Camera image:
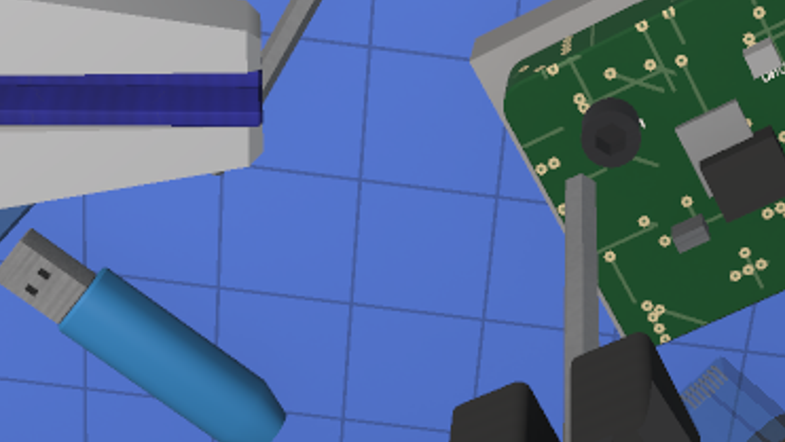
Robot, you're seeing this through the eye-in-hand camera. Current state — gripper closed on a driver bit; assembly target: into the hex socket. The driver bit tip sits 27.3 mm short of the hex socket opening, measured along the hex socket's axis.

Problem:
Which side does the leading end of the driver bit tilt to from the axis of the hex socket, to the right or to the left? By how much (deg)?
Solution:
Left, 1 deg
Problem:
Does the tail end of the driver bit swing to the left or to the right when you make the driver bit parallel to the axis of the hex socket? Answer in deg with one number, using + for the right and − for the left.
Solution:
-1
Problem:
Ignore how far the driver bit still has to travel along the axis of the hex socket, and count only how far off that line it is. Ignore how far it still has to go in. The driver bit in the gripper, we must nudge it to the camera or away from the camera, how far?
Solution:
Away from the camera, 3.7 mm.
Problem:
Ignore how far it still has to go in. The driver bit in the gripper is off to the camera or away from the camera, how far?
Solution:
To the camera, 3.7 mm.
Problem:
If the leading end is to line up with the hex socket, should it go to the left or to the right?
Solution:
Right
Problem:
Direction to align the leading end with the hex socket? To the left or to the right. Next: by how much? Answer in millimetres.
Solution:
Right, 3.6 mm
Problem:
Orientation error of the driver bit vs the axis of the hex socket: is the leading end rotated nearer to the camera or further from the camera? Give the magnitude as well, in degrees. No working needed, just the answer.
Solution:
Nearer, 8 deg
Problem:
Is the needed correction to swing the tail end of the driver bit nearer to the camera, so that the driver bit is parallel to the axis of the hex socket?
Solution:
Yes
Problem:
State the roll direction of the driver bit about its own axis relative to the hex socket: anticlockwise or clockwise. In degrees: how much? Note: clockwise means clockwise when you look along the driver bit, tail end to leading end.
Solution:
Clockwise, 2 deg
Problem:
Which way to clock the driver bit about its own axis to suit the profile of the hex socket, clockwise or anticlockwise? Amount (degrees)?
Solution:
Anticlockwise, 2 deg
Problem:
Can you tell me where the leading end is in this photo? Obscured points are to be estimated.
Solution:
(580, 187)
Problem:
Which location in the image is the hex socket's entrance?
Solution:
(611, 139)
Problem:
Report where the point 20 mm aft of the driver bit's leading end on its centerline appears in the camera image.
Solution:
(581, 280)
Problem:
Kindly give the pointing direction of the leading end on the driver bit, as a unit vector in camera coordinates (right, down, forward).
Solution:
[0.00, -0.56, 0.83]
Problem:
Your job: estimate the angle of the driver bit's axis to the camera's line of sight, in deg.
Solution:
29 deg
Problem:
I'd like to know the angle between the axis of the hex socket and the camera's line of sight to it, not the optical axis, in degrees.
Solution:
19 deg
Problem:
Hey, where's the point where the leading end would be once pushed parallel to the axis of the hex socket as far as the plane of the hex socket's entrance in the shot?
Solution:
(584, 111)
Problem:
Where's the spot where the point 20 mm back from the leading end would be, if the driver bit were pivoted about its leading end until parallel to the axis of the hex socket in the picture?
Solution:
(576, 256)
